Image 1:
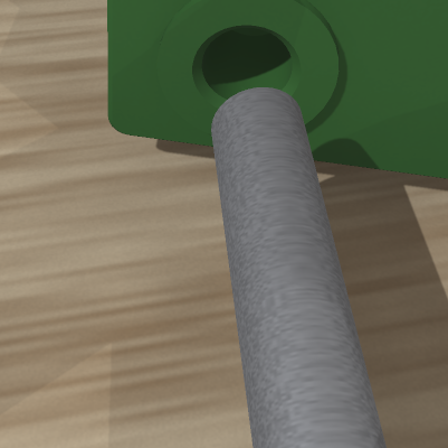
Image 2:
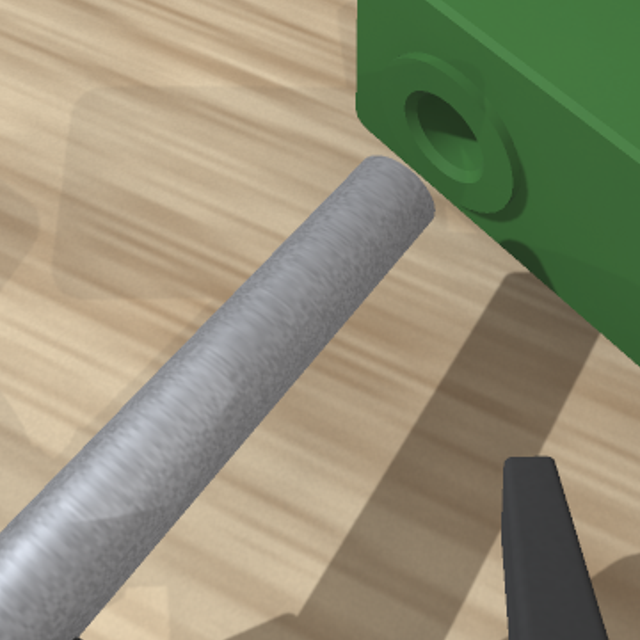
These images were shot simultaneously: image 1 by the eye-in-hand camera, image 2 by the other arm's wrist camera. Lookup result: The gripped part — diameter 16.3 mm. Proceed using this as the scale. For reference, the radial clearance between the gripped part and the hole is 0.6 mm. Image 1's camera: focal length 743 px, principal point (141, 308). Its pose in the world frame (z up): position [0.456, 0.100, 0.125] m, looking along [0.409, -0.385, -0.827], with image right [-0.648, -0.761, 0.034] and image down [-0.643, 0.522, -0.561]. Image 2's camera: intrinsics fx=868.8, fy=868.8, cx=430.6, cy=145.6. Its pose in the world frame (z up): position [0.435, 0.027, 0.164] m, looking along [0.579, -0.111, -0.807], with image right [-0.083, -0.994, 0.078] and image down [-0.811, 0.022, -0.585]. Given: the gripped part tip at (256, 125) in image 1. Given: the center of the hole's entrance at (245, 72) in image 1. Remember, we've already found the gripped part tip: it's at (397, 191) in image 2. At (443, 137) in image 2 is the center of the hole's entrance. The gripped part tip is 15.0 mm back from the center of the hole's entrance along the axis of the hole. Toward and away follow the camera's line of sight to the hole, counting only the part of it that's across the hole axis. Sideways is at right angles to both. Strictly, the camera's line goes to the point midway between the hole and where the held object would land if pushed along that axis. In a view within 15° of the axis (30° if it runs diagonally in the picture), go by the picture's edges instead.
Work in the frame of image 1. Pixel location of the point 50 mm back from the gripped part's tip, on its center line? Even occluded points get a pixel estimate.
(300, 356)
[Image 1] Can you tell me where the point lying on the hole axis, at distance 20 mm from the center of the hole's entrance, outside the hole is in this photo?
(236, 145)
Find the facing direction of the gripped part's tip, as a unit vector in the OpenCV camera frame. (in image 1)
[-0.03, -0.79, 0.61]
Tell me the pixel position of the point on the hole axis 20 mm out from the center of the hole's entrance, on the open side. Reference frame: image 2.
(364, 198)
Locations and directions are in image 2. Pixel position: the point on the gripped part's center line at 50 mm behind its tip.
(198, 409)
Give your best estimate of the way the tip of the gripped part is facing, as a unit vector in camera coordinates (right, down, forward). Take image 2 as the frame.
[0.55, -0.60, 0.57]
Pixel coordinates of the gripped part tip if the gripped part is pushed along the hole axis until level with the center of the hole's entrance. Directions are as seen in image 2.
(455, 145)
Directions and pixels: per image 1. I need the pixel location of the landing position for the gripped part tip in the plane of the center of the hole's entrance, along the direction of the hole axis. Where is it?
(262, 72)
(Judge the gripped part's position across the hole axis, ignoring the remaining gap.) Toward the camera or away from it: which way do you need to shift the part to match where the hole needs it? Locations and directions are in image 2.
Away
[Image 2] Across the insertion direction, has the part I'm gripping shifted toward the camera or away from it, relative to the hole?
It has shifted toward the camera.
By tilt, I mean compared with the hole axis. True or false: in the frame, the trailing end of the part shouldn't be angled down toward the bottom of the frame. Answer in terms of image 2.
True
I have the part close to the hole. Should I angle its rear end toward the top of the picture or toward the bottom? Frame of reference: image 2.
Top
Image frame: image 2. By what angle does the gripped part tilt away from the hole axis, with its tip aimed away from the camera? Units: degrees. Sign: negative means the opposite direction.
+8
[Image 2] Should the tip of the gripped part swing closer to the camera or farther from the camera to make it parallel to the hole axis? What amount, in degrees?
closer, 8°
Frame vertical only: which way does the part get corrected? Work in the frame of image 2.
Toward the top
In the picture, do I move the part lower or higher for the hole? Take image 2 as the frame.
Move it higher in the picture.
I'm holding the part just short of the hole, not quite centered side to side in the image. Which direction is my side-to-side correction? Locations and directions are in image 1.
Leftward.
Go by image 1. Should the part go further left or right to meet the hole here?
left
